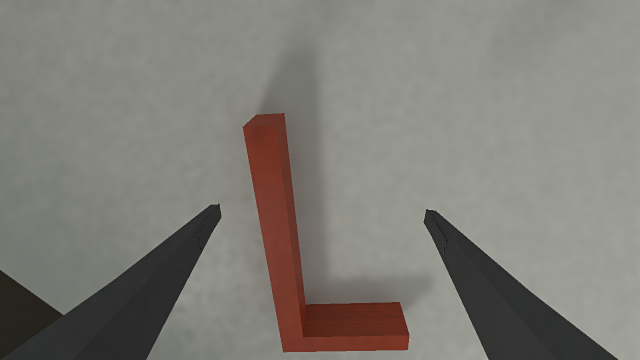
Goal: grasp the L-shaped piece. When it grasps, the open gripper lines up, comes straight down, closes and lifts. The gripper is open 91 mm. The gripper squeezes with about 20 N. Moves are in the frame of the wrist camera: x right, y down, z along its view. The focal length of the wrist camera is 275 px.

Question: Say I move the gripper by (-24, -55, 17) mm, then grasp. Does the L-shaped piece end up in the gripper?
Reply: No.

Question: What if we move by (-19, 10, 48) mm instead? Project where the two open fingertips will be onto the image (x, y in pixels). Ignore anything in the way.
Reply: (218, 218) and (364, 221)

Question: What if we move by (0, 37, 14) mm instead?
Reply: (230, 281) and (413, 286)

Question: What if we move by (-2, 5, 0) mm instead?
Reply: (216, 221) and (420, 226)

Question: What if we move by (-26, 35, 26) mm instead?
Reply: (189, 270) and (358, 274)

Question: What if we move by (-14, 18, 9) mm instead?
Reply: (199, 246) and (388, 251)
